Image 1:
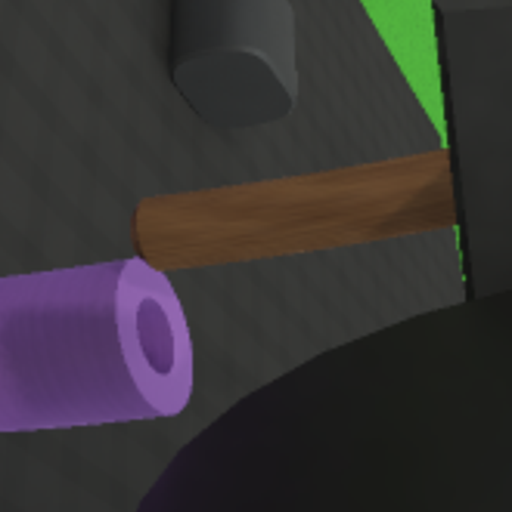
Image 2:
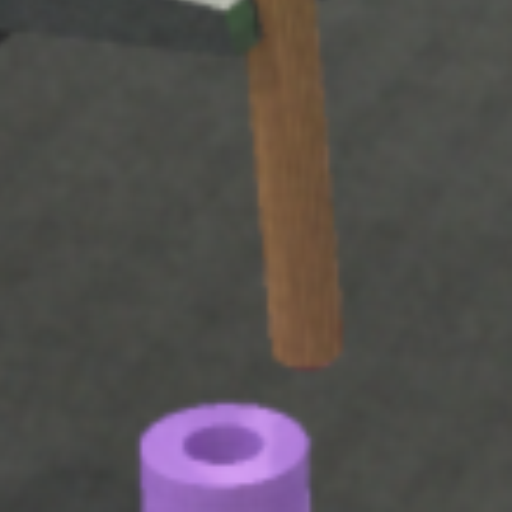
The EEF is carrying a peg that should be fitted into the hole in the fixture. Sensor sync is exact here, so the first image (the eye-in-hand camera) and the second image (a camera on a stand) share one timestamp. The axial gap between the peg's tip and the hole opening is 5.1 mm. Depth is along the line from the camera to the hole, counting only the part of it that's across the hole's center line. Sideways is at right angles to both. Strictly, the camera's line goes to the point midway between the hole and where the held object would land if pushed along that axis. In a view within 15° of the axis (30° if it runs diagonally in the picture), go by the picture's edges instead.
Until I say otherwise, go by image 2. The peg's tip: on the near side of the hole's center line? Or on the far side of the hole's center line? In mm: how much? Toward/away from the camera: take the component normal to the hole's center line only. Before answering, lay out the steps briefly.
Image 2: leading end at (309, 359), hole at (223, 444)
Image 1: leading end at (140, 235), hole at (155, 336)
Let g be the gap along the axis, d the offset away from image 2's camera, and s the offset to the right in image 2
s ≈ 10.4 mm
In image 2 it looks 9.7 mm out along the axis: 0.88 g + 0.48 d - 0.01 s = 9.7
In image 1 it looks 0.6 mm out along the axis: 0.91 g - 0.4 d + 0.04 s = 0.6
Solving: g = 5.1 mm, d = 11.1 mm
=> 11.1 mm to the far side
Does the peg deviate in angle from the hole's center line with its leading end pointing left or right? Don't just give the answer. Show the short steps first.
Leading end at (309, 359)
30 mm back along its center line: (289, 134)
If it were straight, that would be at (301, 129)
The difference has a component of 11.9 px left
At about 8.66 px/mm, that's 11.9 / 8.66 = 1.4 mm
Its tail end leans asin(1.4 / 30) = 3° that way, so its leading end points right
=> right
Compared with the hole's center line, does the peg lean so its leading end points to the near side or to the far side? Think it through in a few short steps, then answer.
Leading end at (309, 359)
30 mm back along its center line: (289, 134)
If it were straight, that would be at (301, 129)
The difference has a component of 4.7 px to the near side
At about 3.63 px/mm, that's 4.7 / 3.63 = 1.3 mm
Its tail end leans asin(1.3 / 30) = 2° that way, so its leading end points to the far side
=> far side
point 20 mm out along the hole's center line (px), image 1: (319, 308)
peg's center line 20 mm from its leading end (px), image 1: (315, 211)
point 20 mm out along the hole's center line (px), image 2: (217, 291)
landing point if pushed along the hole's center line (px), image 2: (310, 396)
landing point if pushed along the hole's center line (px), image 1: (99, 242)
